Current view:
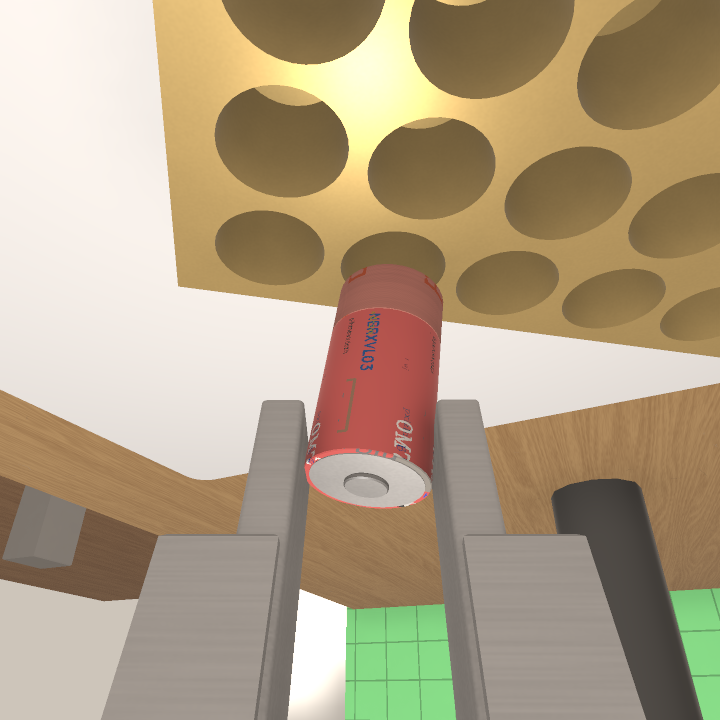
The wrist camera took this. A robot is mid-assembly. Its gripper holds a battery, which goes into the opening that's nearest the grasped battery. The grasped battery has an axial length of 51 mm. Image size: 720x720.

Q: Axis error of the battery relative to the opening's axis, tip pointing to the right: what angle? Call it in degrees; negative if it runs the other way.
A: 7
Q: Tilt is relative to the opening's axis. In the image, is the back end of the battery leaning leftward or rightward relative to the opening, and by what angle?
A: Leftward, 7°
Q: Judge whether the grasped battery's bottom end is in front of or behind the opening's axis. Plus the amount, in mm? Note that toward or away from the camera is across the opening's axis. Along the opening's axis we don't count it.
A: behind, 0.7 mm
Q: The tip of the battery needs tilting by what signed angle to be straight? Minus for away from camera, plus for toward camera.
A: +6°
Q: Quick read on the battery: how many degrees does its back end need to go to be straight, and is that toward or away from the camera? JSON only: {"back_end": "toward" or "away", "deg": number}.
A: {"back_end": "away", "deg": 6}
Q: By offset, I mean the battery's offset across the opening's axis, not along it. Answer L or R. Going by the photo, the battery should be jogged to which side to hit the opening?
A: R
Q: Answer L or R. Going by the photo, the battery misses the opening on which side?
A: L
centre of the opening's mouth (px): (392, 268)
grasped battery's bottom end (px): (391, 301)
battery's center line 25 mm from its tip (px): (380, 381)
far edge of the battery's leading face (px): (391, 334)
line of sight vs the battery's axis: 47°
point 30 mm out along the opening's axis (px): (396, 367)
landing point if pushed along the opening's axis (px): (390, 270)
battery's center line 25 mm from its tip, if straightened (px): (394, 388)
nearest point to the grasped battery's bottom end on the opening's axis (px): (393, 299)
